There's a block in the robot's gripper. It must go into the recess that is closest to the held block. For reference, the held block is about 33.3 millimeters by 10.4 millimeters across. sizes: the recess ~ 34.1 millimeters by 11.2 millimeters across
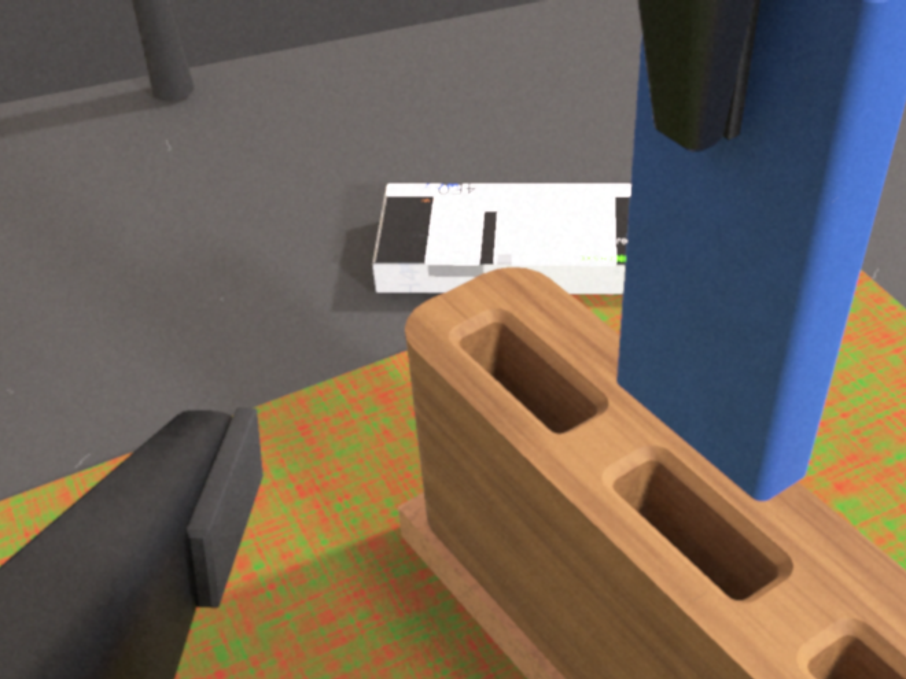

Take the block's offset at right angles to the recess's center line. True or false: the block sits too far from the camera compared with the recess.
False

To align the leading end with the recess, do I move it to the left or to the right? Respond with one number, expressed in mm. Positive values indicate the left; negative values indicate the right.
-0.4

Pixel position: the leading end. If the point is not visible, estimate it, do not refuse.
(707, 427)

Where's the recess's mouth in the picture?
(694, 520)

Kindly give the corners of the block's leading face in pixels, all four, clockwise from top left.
(617, 383), (659, 359), (803, 475), (759, 503)

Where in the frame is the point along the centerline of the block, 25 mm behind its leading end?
(727, 301)

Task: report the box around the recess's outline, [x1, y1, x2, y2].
[607, 449, 787, 598]

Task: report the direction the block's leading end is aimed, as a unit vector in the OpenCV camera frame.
[0.04, 0.63, 0.78]

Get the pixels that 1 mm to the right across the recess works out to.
5.8

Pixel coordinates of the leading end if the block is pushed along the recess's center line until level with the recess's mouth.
(688, 543)

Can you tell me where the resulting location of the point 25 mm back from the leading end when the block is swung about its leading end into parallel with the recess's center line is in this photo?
(727, 301)
